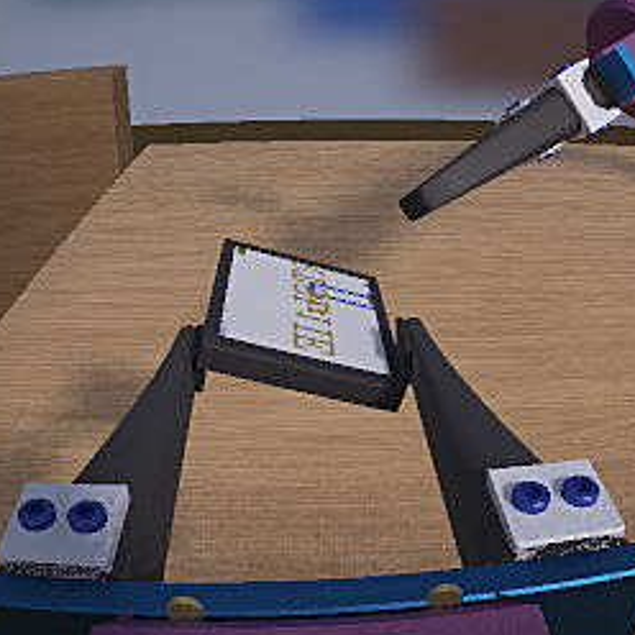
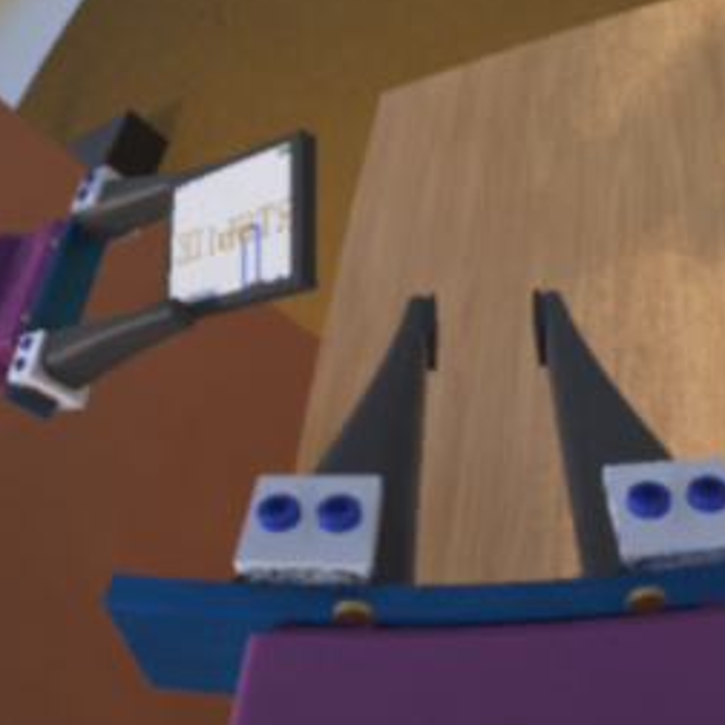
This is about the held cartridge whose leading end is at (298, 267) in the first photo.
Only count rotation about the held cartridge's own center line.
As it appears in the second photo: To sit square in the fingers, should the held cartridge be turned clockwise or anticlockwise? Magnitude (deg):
Clockwise, 18°

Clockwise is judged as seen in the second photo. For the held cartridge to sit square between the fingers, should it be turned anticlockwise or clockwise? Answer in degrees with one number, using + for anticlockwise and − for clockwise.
-18

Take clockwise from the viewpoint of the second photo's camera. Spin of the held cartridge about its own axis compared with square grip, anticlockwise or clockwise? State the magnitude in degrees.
Anticlockwise, 18°

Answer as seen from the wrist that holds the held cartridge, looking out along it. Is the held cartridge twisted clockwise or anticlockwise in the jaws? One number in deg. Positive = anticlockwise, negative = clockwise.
-18
